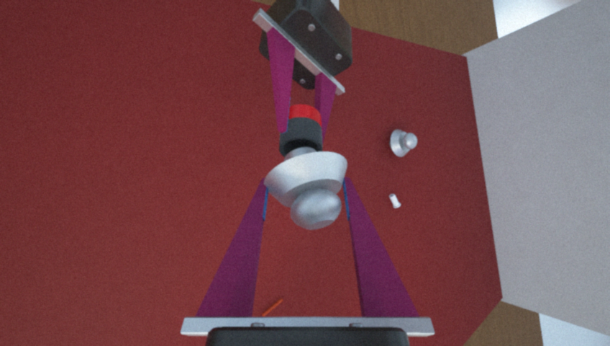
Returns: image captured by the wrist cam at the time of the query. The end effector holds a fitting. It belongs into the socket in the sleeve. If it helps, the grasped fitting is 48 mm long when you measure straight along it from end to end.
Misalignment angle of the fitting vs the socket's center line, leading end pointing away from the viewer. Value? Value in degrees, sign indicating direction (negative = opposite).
0
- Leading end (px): [300, 157]
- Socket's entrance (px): [300, 150]
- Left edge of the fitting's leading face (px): [284, 160]
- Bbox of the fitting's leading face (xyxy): [284, 147, 316, 166]
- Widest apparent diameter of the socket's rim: 34 px
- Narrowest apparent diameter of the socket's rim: 20 px
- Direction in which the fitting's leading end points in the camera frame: [-0.25, -0.85, 0.47]
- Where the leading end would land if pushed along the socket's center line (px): [300, 150]
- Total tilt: 14°
